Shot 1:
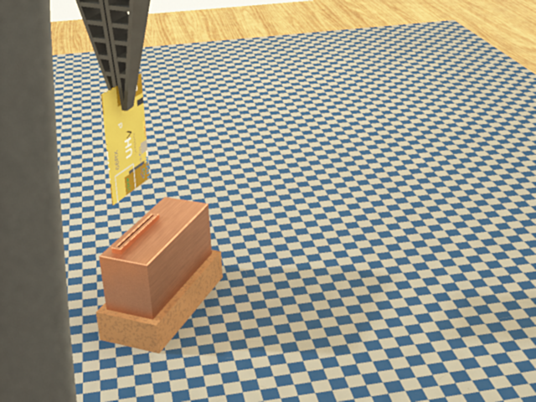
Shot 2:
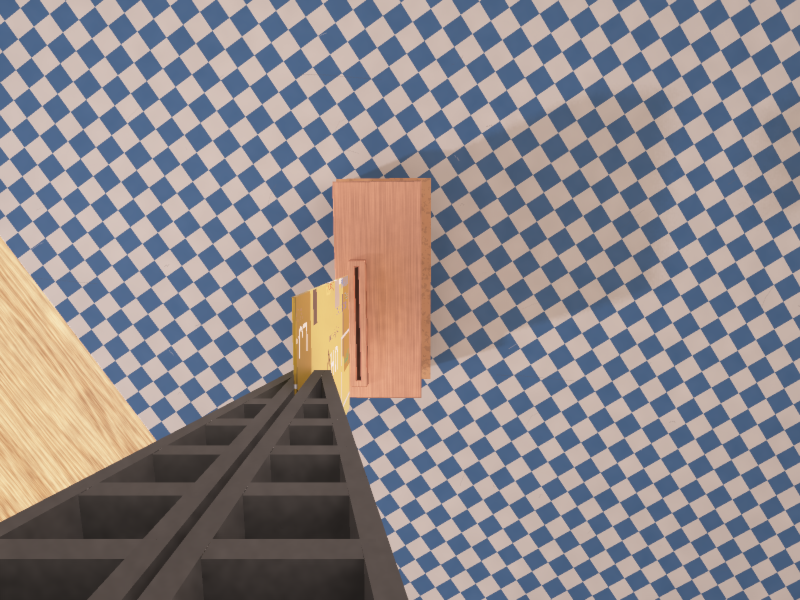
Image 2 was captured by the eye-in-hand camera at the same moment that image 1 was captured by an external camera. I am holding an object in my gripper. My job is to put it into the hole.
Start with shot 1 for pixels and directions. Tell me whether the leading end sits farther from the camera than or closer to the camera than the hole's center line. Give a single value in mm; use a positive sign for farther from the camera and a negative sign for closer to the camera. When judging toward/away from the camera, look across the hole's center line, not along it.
0.0
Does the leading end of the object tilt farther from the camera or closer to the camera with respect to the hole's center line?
Closer
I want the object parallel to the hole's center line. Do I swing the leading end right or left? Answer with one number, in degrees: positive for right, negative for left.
+1
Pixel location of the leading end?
(131, 191)
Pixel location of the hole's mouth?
(136, 229)
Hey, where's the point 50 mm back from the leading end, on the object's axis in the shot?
(126, 130)
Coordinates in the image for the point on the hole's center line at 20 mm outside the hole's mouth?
(133, 207)
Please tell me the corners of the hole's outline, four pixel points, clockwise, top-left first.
(117, 245), (151, 214), (153, 214), (119, 246)
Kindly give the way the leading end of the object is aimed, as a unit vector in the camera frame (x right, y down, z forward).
[0.02, 0.91, 0.42]
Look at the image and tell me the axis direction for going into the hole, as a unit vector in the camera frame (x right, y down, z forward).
[0.03, 0.89, 0.45]
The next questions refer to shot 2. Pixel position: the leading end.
(348, 341)
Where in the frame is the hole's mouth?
(357, 325)
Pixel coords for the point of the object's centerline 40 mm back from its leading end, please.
(330, 365)
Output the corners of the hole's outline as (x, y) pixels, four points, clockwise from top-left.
(354, 268), (358, 268), (360, 379), (356, 379)
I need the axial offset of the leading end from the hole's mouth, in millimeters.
33.7 mm
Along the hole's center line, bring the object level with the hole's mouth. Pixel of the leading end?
(357, 325)
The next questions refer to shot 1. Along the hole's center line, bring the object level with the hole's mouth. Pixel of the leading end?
(136, 229)
